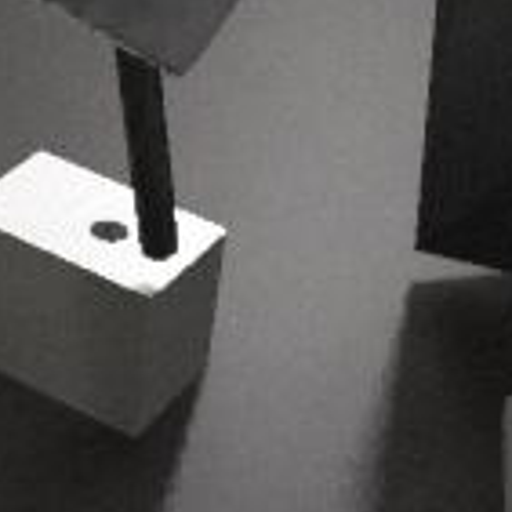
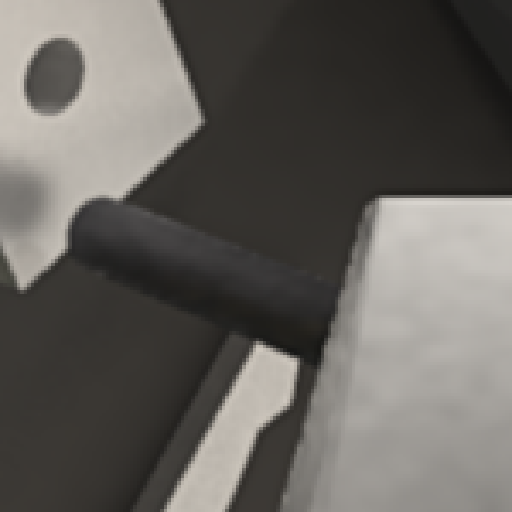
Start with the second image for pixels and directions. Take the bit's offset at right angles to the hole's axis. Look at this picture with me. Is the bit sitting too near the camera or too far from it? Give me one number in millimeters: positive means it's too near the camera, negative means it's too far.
-4.7 mm
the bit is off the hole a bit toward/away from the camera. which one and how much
away, 4.7 mm
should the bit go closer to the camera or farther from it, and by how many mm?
closer to the camera, 4.7 mm
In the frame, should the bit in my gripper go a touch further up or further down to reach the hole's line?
up
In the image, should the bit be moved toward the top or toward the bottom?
Top
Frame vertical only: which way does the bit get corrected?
Toward the top
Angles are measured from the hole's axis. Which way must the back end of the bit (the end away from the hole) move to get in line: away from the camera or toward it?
Away from the camera
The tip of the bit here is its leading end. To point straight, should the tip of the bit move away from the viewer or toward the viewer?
toward
